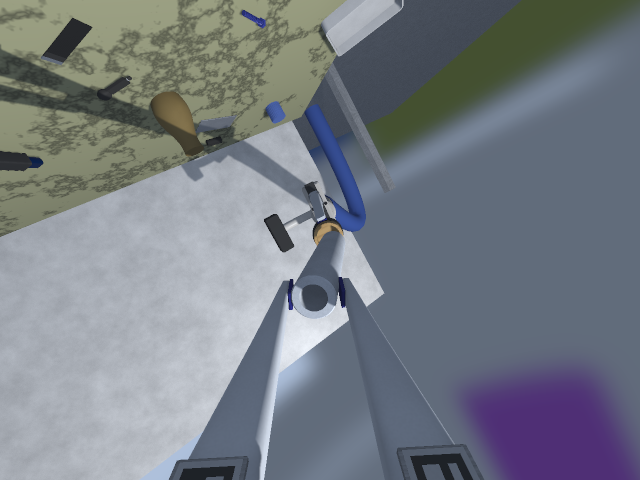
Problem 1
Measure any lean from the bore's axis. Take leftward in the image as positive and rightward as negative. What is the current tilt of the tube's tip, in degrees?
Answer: -8°
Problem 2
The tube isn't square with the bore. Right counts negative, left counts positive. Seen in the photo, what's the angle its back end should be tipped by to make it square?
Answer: -8°
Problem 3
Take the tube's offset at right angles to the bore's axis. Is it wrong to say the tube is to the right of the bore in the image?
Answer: No
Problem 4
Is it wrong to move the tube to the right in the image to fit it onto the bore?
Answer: Yes
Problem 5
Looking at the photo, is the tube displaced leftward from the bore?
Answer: No
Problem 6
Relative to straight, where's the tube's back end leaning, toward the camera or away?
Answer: It's leaning toward the camera.
